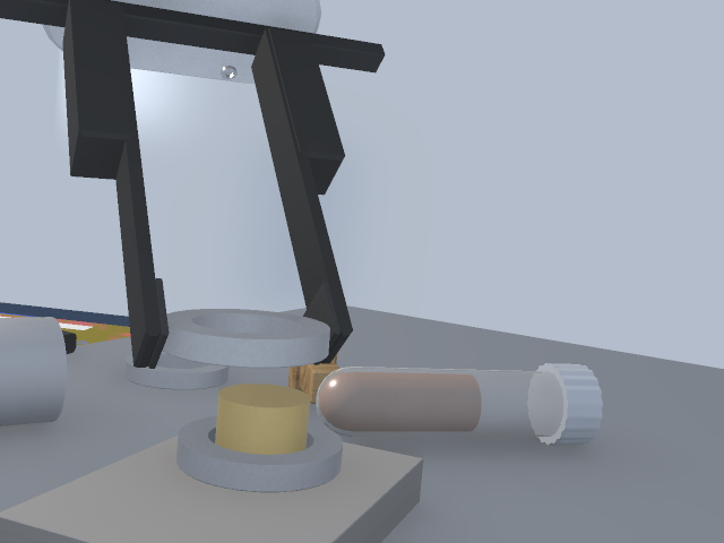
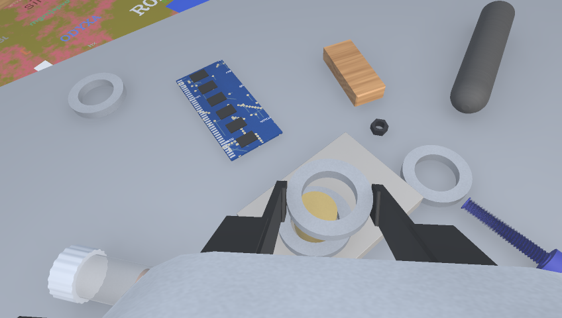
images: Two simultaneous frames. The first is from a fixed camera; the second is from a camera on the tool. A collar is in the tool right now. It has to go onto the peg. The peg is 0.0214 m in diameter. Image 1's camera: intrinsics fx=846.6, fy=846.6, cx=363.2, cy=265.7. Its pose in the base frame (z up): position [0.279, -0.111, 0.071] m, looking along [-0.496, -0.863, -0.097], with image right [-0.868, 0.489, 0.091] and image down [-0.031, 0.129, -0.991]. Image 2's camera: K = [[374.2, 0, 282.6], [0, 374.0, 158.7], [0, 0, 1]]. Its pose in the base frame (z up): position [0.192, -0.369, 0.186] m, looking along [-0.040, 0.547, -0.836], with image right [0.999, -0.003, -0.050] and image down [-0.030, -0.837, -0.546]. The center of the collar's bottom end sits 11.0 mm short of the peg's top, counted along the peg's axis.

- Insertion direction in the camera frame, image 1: [-0.09, 0.99, 0.10]
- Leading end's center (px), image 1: (244, 349)
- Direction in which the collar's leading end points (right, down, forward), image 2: [0.04, 0.54, 0.84]
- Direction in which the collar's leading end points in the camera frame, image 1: [-0.08, 0.99, 0.10]
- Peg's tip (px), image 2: (315, 210)
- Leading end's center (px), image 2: (328, 201)
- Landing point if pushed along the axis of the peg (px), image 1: (241, 395)
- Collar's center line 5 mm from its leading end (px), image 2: (329, 196)
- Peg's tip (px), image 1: (264, 395)
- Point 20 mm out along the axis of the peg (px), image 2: (316, 191)
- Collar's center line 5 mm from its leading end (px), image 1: (246, 327)
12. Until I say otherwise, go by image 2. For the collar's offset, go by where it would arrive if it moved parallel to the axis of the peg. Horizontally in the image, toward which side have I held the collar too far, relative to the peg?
The right.
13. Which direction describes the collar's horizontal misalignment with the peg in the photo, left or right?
Right
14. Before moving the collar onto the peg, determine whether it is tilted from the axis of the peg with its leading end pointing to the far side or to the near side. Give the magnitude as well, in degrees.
0°
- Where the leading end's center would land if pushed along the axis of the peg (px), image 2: (327, 211)
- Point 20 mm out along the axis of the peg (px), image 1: (271, 311)
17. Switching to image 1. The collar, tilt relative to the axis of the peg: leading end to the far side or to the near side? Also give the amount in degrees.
0°
